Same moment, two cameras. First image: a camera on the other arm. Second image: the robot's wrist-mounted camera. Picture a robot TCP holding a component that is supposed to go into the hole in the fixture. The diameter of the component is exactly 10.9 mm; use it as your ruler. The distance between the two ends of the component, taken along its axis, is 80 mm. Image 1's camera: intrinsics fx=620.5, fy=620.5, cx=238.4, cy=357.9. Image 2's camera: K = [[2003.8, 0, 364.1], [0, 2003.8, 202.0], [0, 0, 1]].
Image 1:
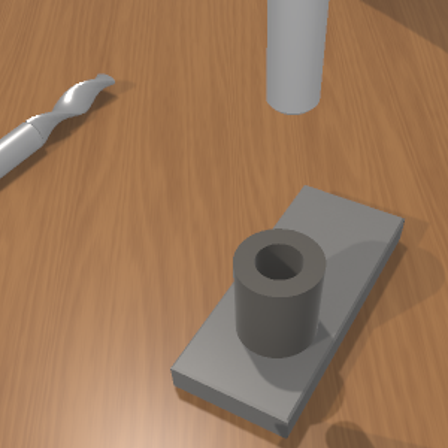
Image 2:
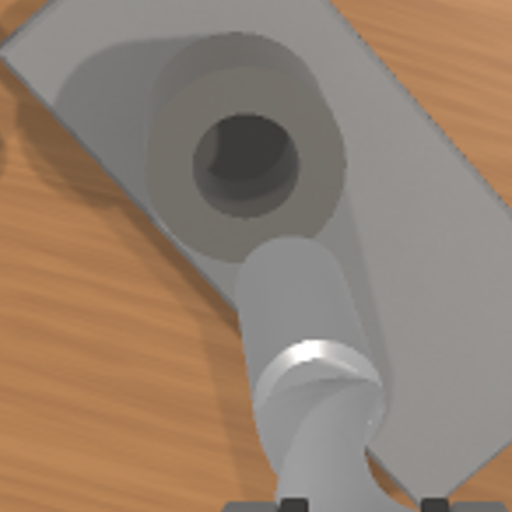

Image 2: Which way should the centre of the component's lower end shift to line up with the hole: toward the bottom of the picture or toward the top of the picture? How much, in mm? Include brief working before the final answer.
Leading end at (289, 286), hole at (246, 166)
Gap along the axis ≈ 43.8 mm
Pushed straight in, it lands at (264, 185)
Its miss has a component of 19.7 px toward the bottom of the picture
Scale that way ≈ 8.11 px/mm
Offset = 19.7 / 8.11 = 2.4 mm
Final answer: 2.4 mm up
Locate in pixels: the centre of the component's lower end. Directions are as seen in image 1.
(292, 102)
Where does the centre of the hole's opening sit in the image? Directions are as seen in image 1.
(279, 261)
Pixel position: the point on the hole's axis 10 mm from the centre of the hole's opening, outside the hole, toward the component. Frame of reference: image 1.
(280, 233)
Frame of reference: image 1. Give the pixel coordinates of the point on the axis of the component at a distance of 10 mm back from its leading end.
(295, 54)
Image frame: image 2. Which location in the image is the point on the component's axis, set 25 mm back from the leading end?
(309, 365)
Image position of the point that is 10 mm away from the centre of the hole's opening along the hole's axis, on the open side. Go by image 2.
(250, 185)
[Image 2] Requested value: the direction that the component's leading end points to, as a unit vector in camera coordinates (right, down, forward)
[-0.11, -0.24, 0.97]
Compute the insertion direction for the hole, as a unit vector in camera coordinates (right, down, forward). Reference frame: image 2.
[-0.11, -0.24, 0.97]
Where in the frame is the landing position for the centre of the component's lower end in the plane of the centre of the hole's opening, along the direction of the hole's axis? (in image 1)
(284, 253)
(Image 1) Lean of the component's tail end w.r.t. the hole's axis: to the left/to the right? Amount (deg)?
0°
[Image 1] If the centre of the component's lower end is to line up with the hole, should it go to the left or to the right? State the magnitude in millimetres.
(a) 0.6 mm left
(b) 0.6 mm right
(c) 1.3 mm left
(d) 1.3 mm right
c
